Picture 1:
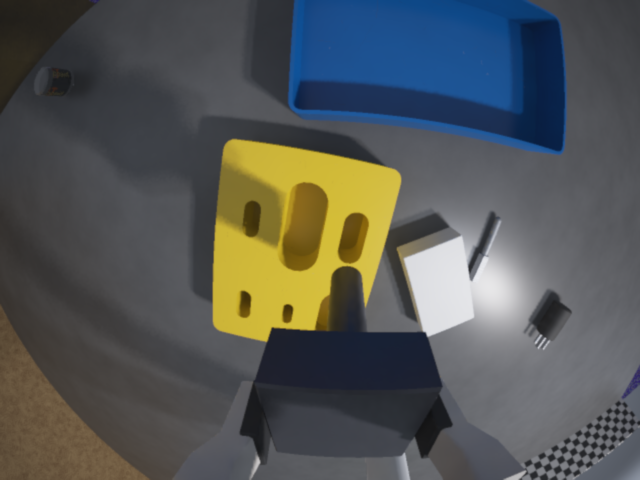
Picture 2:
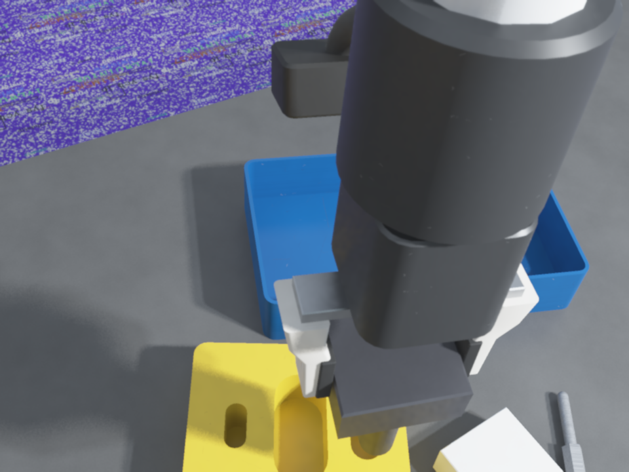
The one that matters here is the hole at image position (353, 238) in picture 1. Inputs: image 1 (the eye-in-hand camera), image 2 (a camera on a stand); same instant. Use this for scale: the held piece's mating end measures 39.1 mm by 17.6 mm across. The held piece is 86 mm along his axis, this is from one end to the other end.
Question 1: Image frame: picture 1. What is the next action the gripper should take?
Swing the held piece's back end 4° right and 5° towards the camera, pivoting on its tip. Turn it 11° clockwise, as seen from its back end. Move the held piece 10.6 mm right and 15.7 mm towards the camera. Then push it straight in.
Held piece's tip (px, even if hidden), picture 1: [345, 293]
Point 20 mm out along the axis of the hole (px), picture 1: [355, 249]
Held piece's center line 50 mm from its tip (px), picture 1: [345, 359]
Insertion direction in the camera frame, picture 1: [0.03, -0.33, 0.94]
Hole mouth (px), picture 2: [365, 427]
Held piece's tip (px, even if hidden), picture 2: [370, 419]
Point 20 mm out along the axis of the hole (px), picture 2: [369, 410]
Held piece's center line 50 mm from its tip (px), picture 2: [381, 379]
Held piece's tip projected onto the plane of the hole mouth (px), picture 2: [360, 457]
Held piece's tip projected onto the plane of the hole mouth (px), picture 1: [342, 261]

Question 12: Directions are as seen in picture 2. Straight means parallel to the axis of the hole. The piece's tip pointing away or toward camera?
away

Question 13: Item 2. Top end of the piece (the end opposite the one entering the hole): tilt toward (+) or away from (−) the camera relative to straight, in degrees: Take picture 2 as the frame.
6°
